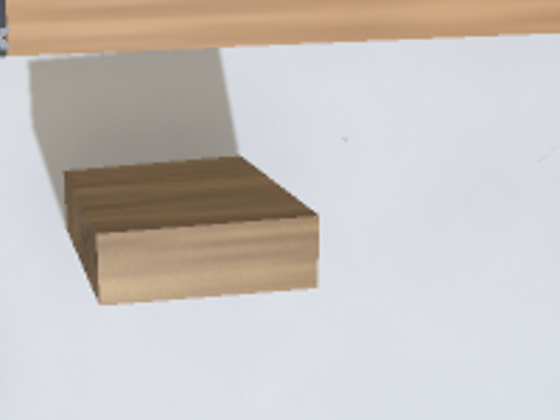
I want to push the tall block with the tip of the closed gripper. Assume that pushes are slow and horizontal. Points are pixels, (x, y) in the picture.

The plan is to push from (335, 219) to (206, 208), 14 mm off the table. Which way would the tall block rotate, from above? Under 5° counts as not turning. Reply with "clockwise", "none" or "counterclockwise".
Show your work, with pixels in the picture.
In the picture, it goes mostly left.
The center of mass is at (177, 223). Projected to the push's height, it's at (163, 205).
The push's line passes through the center of mass.
Pushing left, through the center of mass, slides it with almost no turn.
Answer: none
